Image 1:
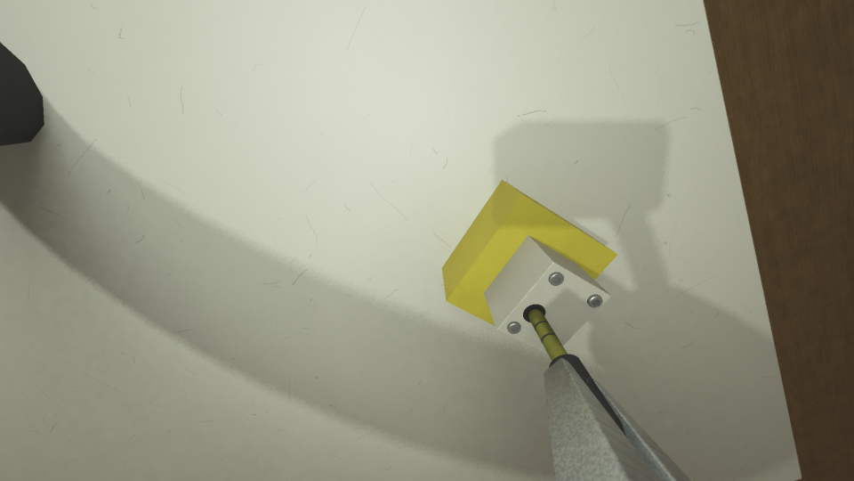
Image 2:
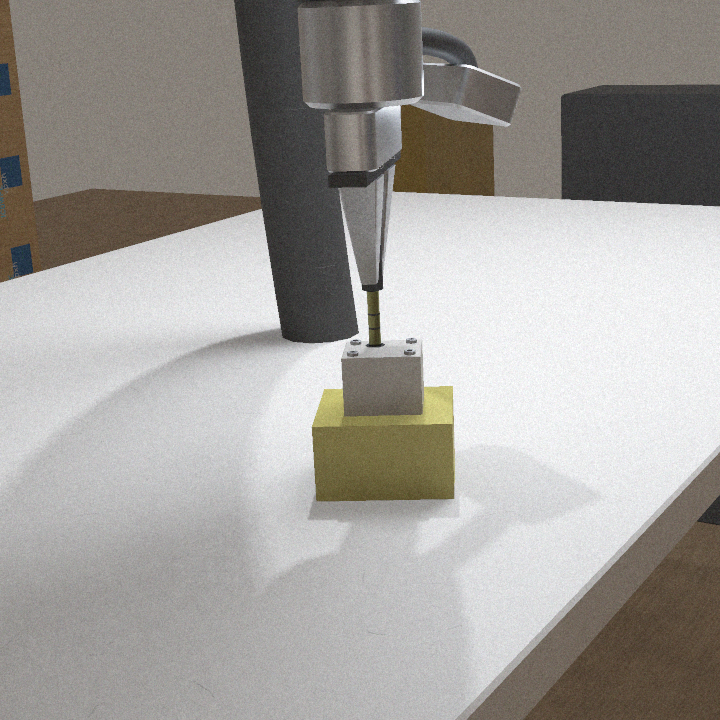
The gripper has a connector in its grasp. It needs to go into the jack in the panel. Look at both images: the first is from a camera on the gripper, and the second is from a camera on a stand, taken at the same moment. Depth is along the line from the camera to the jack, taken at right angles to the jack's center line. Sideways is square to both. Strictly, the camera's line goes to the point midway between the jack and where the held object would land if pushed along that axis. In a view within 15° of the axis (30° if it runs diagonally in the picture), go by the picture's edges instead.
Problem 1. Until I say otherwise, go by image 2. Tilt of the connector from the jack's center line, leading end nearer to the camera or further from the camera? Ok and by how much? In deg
0°
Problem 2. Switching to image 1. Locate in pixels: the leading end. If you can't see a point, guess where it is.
(534, 313)
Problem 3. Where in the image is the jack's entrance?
(534, 313)
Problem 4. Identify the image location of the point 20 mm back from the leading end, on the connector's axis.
(553, 345)
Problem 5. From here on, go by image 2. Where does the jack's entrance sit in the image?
(375, 345)
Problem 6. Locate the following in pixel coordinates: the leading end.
(375, 344)
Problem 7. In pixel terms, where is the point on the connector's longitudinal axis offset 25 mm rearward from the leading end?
(373, 298)
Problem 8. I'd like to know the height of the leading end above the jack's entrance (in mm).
0.2 mm
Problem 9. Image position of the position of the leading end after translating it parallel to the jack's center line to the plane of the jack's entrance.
(375, 345)
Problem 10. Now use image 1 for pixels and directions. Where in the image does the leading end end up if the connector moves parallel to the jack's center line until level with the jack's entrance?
(534, 313)
